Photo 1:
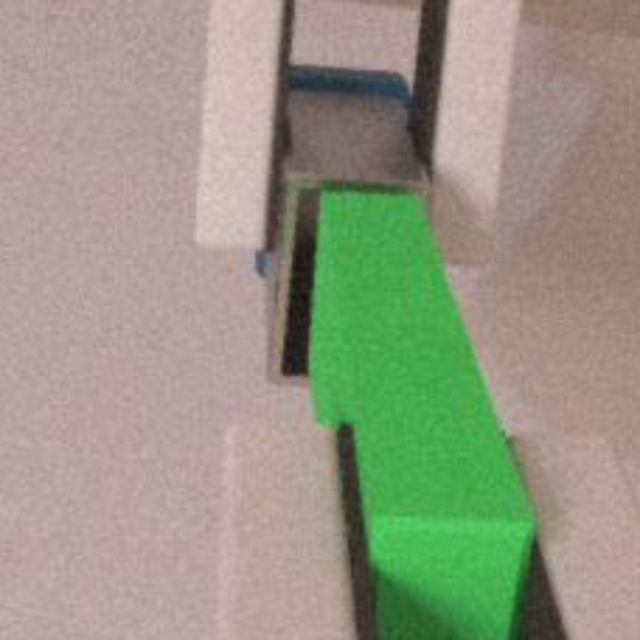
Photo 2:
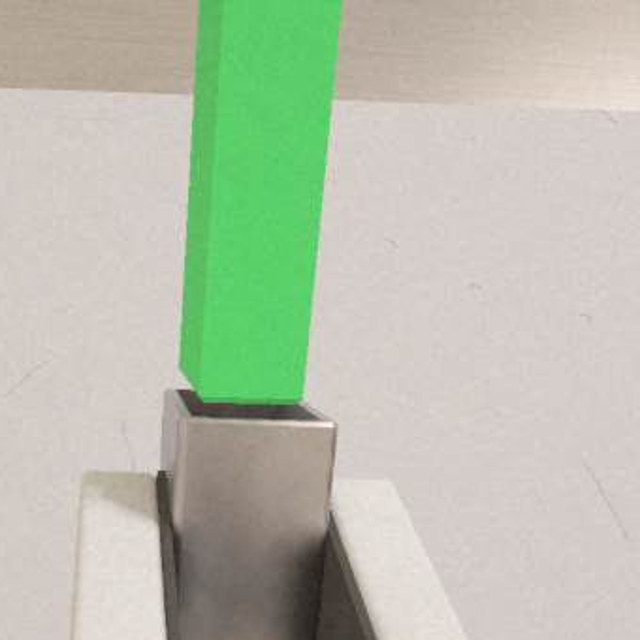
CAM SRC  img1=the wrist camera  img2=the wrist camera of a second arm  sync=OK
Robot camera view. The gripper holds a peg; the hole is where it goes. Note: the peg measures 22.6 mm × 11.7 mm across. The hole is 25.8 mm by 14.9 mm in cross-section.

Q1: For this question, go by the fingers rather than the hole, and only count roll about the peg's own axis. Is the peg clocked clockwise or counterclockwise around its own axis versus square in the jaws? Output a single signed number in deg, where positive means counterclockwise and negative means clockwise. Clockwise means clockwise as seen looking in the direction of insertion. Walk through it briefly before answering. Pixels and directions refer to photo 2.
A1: Across its tip, its midline runs from (193, 387) to (275, 389)
Square in the fingers, that would run from (193, 387) to (275, 389)
So it's rolled about 0°
Answer: 0

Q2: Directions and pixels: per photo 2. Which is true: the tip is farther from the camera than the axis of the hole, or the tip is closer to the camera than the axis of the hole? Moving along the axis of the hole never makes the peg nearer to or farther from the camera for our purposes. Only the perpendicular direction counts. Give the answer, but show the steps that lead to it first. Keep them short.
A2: Photo 2: tip at (234, 388), hole at (242, 403)
Photo 1: tip at (360, 279), hole at (346, 288)
Let g be the gap along the axis, d the offset away from photo 2's camera, and s the offset to the right in photo 2
s ≈ -1.0 mm
In photo 2 it looks 1.8 mm out along the axis: 0.99 g + 0.13 d = 1.8
In photo 1 it looks -0.9 mm out along the axis: 0.39 g + 0.85 d - 0.35 s = -0.9
Solving: g = 2.1 mm, d = -2.5 mm
Answer: closer

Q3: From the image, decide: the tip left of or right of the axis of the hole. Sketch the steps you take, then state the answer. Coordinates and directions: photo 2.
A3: Tip at (234, 388), hole at (242, 403)
Gap along the axis ≈ 2.1 mm
Pushed straight in, it lands at (233, 405)
Its miss has a component of 8.2 px left
Scale that way ≈ 8.05 px/mm
Offset = 8.2 / 8.05 = 1.0 mm
Answer: left

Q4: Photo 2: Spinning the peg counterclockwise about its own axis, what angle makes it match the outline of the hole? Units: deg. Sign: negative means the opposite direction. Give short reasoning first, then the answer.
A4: Across its tip, its midline runs from (193, 387) to (275, 389)
Matched to the hole, that would run from (193, 387) to (276, 390)
So it's rolled about 2° counterclockwise
Answer: -2

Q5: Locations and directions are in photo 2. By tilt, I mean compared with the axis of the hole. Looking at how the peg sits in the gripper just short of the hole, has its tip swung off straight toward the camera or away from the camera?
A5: Its tip has swung 2° away from the camera.

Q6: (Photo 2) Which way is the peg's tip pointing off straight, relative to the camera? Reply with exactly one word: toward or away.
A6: away
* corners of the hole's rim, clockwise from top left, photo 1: (298, 187), (418, 196), (391, 382), (280, 375)
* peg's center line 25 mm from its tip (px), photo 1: (376, 356)
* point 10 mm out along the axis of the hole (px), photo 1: (351, 320)
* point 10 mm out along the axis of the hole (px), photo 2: (247, 322)
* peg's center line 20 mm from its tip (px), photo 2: (247, 216)
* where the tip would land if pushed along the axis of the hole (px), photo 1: (359, 273)

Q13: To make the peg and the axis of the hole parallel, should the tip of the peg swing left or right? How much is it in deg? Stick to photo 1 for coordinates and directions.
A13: 1° right

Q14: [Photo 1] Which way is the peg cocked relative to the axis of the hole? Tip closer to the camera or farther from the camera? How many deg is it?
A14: 2° farther
